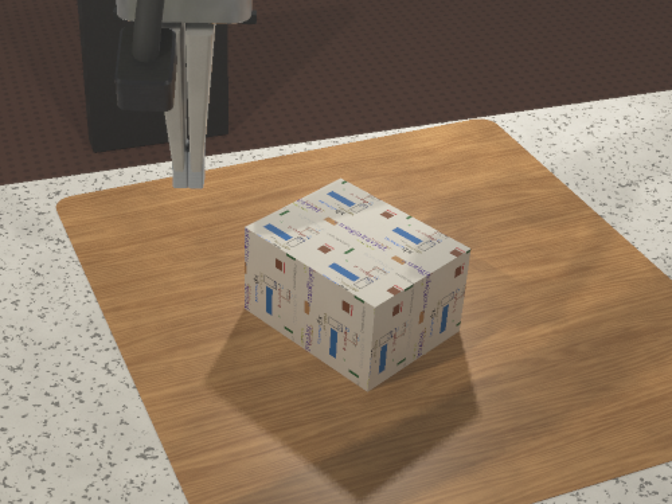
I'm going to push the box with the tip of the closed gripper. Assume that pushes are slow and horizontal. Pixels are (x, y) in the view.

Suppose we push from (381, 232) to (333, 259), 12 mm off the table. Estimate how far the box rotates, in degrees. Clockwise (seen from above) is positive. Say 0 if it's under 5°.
-19
